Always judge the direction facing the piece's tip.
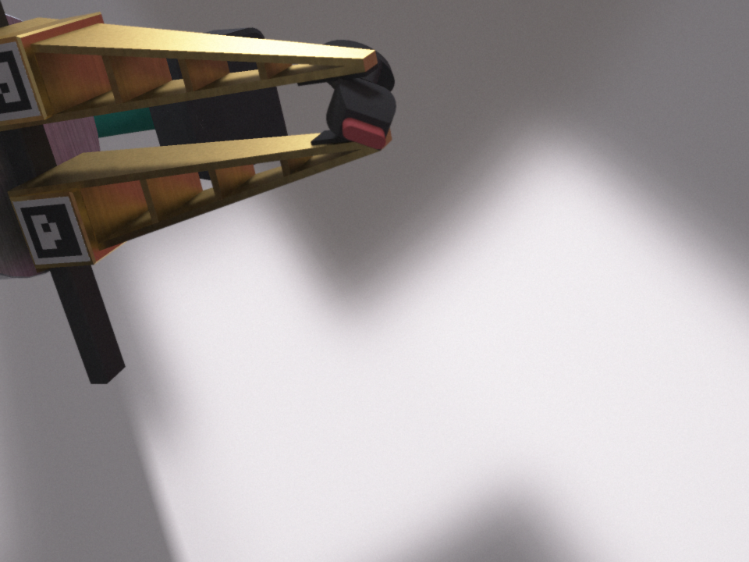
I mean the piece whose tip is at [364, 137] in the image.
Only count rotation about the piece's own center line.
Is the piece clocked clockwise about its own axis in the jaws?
Yes
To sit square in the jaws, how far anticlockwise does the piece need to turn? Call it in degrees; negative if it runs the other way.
31
